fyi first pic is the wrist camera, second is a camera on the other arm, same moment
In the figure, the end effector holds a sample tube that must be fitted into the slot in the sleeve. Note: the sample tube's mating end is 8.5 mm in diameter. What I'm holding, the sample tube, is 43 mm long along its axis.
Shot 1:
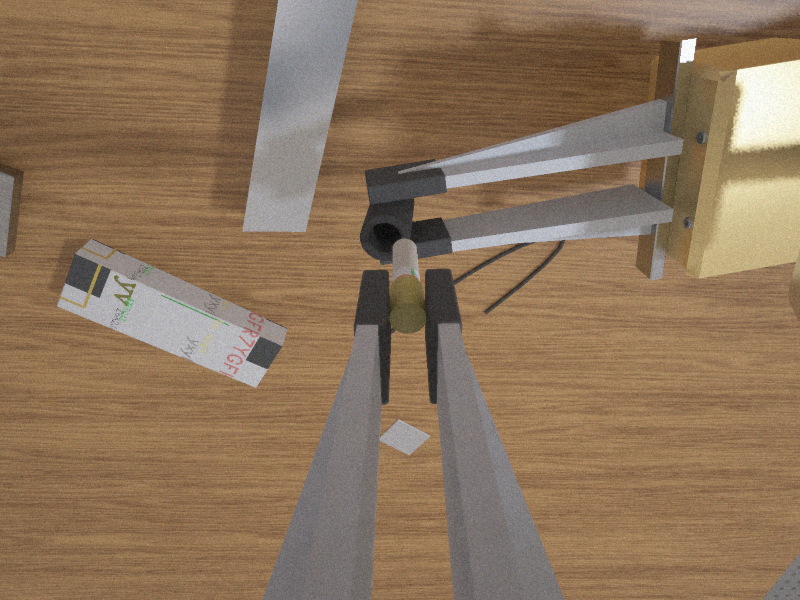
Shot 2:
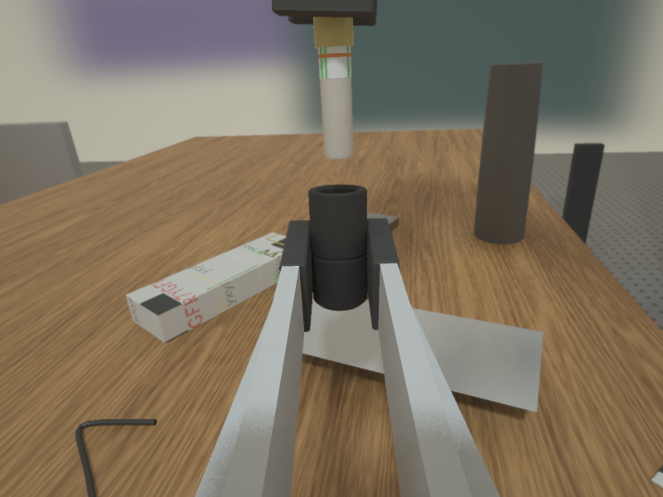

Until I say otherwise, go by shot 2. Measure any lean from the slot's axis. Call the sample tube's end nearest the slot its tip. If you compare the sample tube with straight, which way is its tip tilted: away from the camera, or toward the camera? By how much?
Away from the camera, 5 degrees
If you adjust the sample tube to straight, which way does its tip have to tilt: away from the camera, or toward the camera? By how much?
Toward the camera, 5 degrees
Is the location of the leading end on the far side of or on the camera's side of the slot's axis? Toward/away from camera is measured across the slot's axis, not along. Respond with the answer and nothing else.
camera's side
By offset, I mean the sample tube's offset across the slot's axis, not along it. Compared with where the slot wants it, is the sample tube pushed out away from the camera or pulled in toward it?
Pulled in
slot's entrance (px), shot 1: (384, 239)
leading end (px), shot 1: (404, 248)
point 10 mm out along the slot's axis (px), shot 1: (382, 251)
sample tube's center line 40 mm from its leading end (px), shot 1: (407, 311)
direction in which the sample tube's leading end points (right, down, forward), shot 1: [-0.03, -0.52, 0.85]
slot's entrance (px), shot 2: (337, 189)
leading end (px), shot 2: (338, 156)
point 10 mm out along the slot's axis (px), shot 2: (336, 157)
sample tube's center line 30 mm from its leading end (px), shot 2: (334, 41)
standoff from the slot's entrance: 11 mm
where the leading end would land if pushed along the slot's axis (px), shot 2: (339, 194)
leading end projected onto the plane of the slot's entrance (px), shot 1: (406, 235)
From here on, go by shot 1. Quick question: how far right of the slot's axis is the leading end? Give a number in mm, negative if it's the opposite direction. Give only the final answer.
+8
